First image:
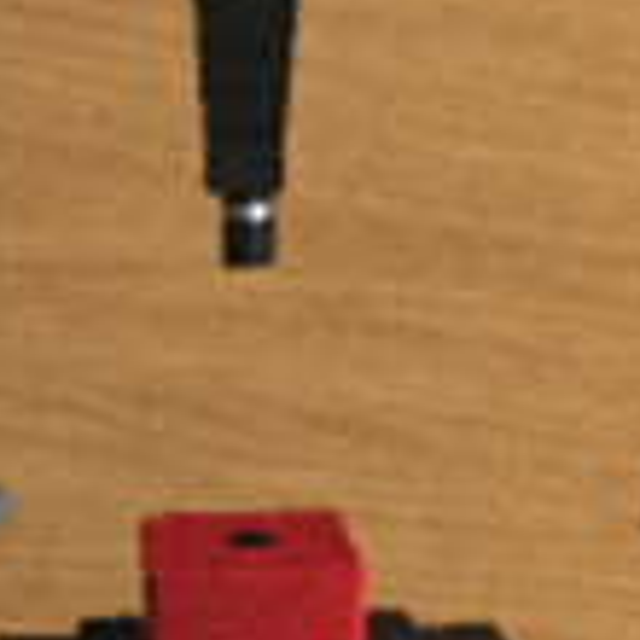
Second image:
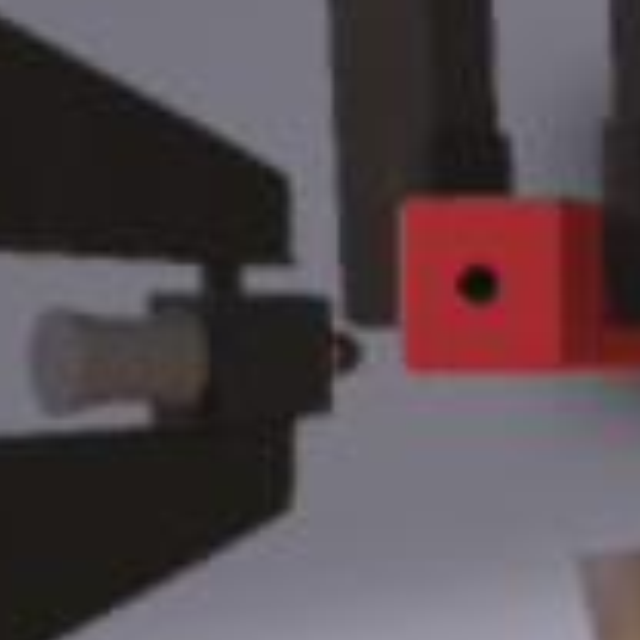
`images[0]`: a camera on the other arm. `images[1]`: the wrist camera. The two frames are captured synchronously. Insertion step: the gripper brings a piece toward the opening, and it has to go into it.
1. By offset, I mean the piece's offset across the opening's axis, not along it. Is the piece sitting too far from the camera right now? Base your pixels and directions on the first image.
Yes
